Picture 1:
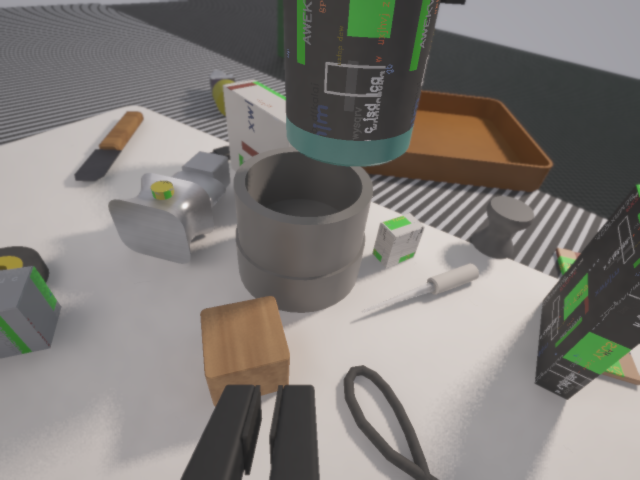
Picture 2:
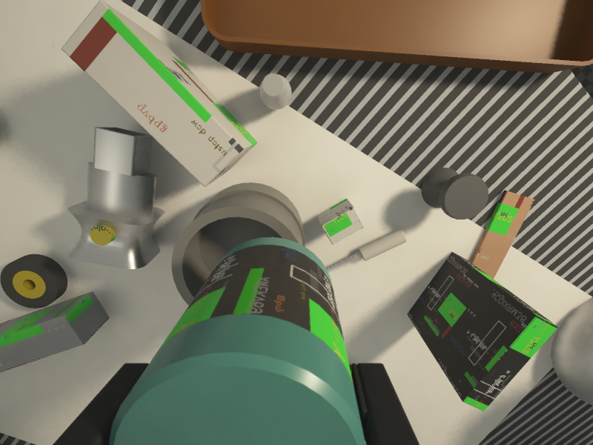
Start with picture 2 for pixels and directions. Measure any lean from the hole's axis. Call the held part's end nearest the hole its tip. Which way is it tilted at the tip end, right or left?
right

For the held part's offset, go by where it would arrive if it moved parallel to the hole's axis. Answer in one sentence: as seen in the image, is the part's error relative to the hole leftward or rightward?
Its error is rightward.

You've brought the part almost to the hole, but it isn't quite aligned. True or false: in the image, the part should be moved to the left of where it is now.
True
